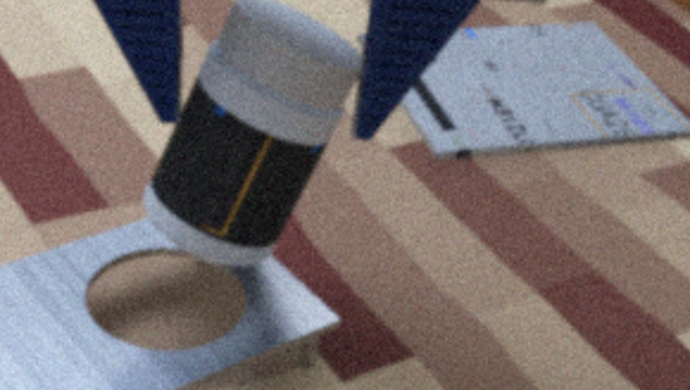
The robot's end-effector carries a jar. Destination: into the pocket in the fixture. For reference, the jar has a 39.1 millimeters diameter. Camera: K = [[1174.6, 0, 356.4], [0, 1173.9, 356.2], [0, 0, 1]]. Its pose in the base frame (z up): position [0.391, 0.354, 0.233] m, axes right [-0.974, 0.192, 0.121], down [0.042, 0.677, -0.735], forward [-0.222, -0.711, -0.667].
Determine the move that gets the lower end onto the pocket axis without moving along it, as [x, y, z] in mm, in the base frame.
[11.9, 14.9, 0.0]
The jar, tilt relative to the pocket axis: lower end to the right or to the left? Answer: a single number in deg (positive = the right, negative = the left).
-21
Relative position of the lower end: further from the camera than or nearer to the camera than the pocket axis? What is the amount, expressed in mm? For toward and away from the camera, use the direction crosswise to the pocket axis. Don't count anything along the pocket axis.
16 mm further
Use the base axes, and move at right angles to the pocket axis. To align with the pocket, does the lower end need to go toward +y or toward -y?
+y
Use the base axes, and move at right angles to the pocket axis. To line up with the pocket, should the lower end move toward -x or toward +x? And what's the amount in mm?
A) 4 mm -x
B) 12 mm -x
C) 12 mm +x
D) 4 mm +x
C
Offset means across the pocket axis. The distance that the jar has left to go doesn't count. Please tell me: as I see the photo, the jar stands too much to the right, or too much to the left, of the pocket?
Too much to the right
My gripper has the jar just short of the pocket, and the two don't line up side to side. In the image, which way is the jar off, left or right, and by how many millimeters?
Right, 10 mm
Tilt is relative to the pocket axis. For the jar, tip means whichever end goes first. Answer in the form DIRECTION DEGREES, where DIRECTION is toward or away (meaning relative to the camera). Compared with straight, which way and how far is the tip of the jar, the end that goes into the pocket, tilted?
toward 9
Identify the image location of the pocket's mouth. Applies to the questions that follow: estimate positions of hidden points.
(166, 296)
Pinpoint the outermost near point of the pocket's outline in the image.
(164, 350)
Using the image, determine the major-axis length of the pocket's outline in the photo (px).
162
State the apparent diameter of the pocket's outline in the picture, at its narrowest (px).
102
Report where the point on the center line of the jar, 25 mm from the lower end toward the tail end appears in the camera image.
(241, 155)
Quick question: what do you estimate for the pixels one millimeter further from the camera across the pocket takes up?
2.3
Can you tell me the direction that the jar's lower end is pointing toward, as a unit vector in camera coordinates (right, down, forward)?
[-0.45, 0.77, 0.45]
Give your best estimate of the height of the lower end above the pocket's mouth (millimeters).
12
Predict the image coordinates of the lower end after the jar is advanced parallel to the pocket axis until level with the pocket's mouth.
(204, 262)
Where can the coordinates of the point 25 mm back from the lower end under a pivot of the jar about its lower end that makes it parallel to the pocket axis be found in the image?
(208, 154)
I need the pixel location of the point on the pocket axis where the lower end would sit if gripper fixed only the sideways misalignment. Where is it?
(167, 262)
